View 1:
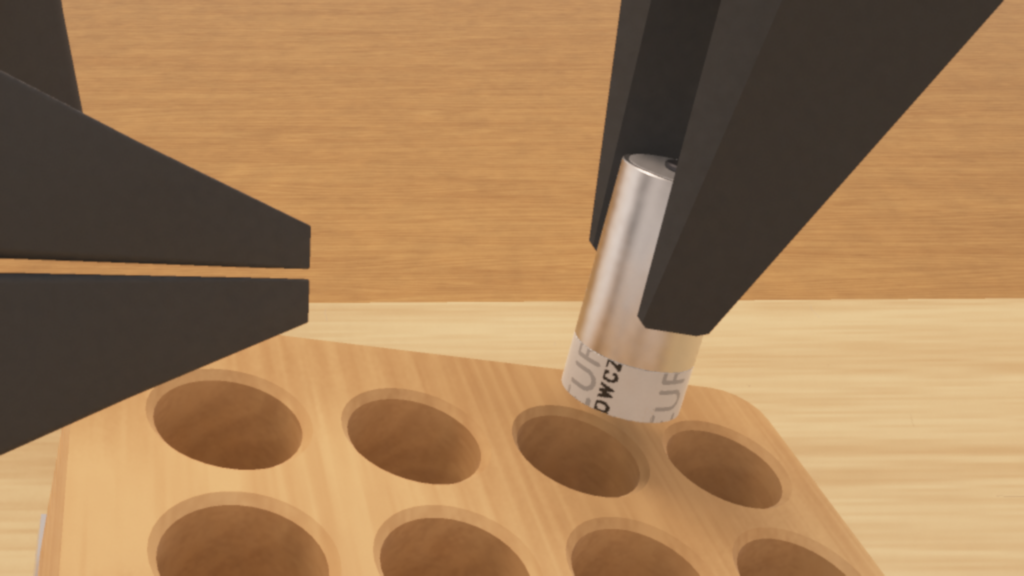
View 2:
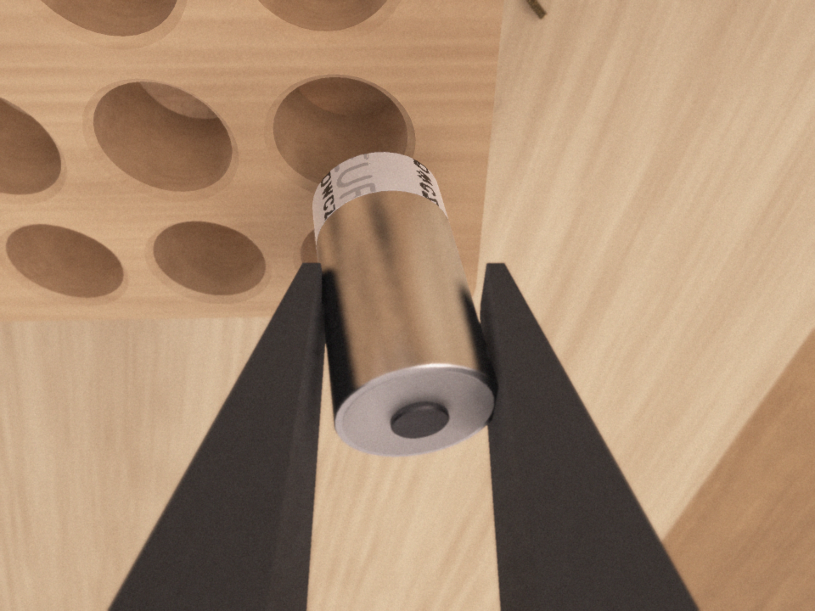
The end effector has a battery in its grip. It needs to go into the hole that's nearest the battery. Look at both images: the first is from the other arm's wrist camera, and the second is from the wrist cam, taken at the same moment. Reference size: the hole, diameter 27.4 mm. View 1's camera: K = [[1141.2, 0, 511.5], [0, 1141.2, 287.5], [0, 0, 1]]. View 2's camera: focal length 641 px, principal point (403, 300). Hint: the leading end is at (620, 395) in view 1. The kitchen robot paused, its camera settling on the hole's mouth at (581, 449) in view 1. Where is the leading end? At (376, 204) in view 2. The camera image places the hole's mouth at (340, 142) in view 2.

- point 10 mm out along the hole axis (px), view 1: (597, 410)
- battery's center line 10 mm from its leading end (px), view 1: (632, 353)
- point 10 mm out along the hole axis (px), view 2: (337, 174)
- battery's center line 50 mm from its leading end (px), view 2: (419, 416)
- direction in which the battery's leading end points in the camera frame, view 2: [-0.16, -0.75, 0.65]
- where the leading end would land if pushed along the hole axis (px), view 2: (377, 173)
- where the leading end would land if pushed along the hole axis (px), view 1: (604, 431)
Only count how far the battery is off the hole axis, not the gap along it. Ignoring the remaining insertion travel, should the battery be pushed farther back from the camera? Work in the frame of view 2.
No.
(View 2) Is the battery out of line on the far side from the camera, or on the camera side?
On the far side from the camera, 7.2 mm.
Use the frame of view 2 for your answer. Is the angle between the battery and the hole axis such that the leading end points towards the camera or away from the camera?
away
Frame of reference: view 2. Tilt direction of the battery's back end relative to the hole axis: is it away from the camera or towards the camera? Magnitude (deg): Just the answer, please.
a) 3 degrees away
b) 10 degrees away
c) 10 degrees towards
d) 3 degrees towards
d
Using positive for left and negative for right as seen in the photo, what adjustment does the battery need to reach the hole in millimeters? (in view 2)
+8.2 mm
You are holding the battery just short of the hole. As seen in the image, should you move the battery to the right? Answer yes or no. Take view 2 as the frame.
No
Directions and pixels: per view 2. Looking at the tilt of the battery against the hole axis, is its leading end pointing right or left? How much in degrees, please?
left, 9 degrees
